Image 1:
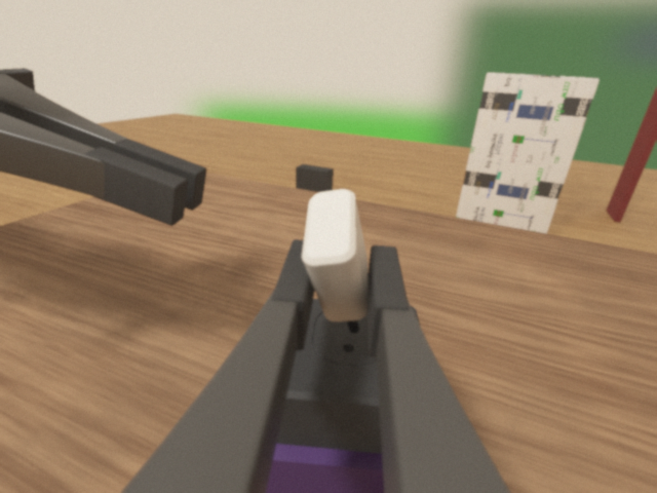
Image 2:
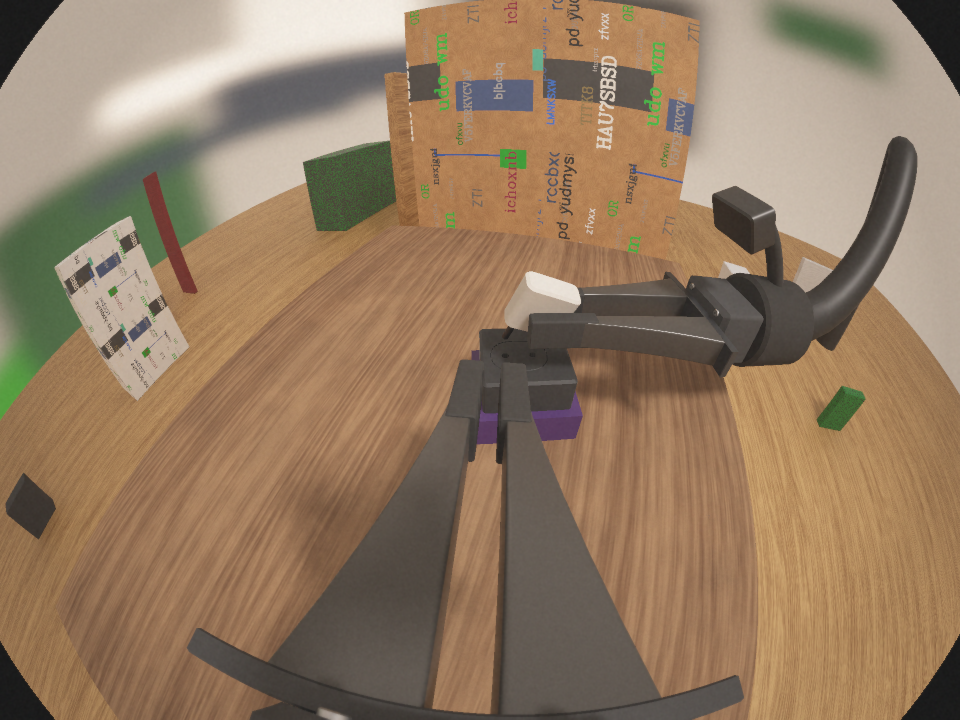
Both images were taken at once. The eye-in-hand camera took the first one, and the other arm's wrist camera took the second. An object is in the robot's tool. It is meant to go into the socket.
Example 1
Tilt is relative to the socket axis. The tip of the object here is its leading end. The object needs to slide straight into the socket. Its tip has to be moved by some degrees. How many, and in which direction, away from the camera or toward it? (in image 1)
20.7 degrees, toward the camera.

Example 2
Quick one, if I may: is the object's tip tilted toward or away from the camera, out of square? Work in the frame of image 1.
Away

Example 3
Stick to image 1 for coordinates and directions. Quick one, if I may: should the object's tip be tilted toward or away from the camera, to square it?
Toward

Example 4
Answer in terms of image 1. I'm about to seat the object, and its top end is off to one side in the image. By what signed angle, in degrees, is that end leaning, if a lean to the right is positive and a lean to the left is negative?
-12.2°

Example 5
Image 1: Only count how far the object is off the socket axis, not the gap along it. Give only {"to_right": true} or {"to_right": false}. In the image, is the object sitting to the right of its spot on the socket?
{"to_right": true}

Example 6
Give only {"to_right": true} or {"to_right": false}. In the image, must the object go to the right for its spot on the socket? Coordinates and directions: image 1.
{"to_right": false}

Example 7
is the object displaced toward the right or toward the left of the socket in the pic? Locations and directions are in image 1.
toward the right

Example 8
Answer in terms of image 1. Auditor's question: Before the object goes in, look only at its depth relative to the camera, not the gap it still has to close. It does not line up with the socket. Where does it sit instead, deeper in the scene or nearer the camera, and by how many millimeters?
Deeper in the scene, 1.4 mm

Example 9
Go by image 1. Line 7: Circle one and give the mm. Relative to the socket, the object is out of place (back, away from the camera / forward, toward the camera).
Back, away from the camera, 1.4 mm
